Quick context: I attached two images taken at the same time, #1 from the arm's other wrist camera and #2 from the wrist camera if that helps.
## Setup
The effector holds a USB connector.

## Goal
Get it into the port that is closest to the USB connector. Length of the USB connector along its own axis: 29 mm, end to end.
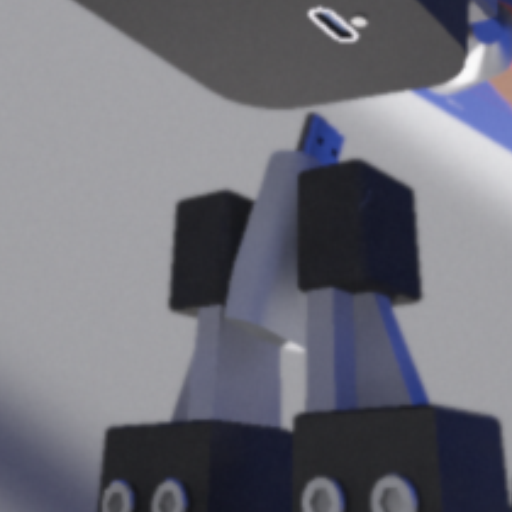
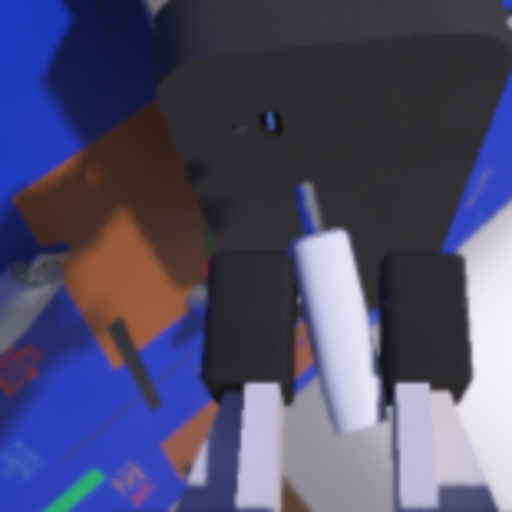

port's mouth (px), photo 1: [333, 25]
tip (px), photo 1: [326, 125]
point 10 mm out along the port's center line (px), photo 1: [325, 89]
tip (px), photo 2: [304, 190]
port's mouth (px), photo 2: [271, 124]
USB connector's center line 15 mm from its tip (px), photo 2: [332, 308]
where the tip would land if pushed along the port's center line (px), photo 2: [295, 103]
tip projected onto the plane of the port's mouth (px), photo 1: [335, 49]

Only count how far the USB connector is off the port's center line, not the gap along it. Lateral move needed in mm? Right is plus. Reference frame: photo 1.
-0.7 mm

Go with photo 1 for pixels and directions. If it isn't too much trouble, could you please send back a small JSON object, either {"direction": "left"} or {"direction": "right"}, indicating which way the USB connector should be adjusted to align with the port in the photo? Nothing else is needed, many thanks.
{"direction": "left"}

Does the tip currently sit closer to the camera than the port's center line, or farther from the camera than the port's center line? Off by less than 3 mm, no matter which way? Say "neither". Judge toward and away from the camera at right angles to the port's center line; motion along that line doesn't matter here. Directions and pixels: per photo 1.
farther

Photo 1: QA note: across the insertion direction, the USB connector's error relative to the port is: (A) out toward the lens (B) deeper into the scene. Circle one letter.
B

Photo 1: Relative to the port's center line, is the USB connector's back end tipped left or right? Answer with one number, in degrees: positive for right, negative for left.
-9

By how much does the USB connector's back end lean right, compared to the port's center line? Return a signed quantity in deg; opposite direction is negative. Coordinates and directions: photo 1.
-9

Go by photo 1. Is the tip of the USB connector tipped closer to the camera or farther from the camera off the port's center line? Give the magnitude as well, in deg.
0°

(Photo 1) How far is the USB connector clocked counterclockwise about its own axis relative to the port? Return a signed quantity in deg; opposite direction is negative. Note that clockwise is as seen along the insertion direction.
0

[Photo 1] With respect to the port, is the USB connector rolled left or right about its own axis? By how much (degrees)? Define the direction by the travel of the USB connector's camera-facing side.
0°

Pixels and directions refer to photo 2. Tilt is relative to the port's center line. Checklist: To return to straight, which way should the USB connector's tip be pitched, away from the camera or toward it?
The tip should be pitched 5° away from the camera.

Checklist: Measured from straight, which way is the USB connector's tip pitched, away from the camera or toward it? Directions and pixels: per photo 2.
The tip is pitched 5° toward the camera.
